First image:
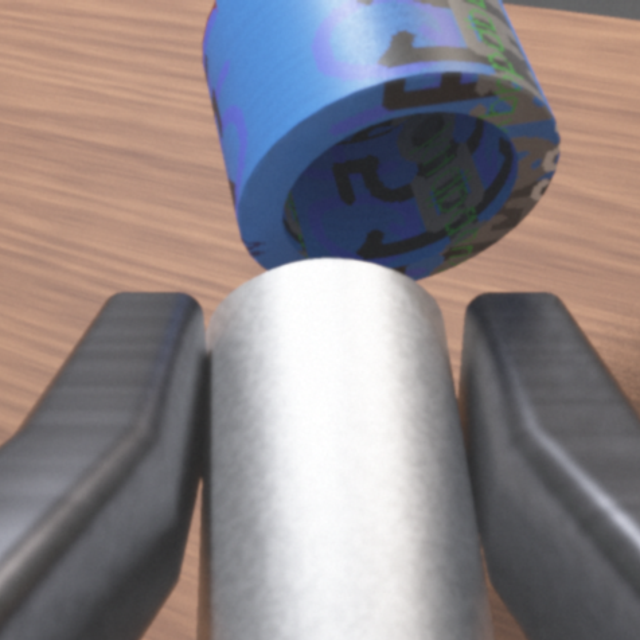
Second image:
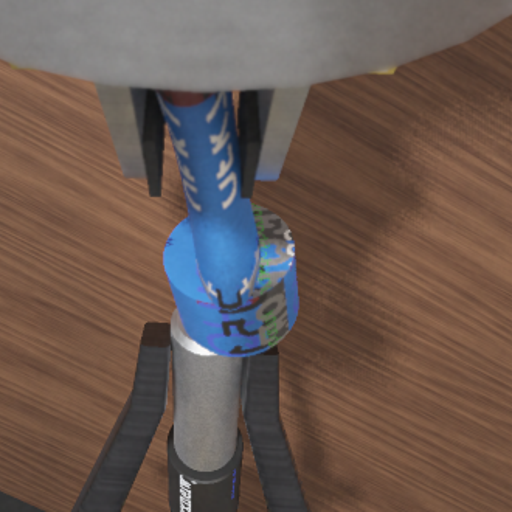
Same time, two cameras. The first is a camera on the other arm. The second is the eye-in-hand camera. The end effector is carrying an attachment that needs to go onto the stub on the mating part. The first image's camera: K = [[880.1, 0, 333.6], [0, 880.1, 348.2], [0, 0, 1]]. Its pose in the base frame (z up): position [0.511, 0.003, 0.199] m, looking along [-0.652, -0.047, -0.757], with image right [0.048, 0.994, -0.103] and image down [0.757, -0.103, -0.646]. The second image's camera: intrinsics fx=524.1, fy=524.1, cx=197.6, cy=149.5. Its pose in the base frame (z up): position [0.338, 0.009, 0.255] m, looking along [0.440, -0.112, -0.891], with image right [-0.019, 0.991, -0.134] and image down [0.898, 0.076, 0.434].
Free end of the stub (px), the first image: (325,322)
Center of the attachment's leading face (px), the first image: (401,200)
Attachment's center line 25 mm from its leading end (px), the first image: (344,30)
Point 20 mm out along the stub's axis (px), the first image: (315,179)
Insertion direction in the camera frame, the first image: [0.06, 0.81, -0.58]
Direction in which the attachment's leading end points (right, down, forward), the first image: [0.22, 0.86, -0.46]
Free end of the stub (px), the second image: (208,318)
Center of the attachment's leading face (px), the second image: (238,302)
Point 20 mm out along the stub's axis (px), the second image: (209,269)
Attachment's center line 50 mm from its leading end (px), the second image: (211,167)
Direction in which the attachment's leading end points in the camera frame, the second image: [0.17, 0.78, 0.61]
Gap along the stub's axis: 12 mm
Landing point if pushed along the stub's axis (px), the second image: (236,330)
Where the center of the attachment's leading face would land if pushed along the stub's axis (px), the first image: (413,291)
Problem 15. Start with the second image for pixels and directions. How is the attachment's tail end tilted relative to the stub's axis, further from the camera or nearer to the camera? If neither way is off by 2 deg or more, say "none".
Nearer
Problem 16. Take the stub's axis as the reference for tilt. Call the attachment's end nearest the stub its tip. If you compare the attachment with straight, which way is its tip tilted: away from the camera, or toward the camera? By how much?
Away from the camera, 7 degrees
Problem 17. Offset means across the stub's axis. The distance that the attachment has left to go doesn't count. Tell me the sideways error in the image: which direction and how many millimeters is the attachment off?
Right, 9 mm
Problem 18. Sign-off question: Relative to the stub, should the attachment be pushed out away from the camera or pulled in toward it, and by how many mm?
Out away from the camera, 4 mm
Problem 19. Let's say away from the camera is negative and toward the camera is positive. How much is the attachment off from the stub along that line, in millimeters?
+4 mm
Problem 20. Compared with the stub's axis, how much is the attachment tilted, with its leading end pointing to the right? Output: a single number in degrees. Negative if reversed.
9
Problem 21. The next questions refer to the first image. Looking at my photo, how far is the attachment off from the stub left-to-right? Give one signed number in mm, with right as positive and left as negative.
+9 mm
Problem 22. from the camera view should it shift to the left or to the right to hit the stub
to the left
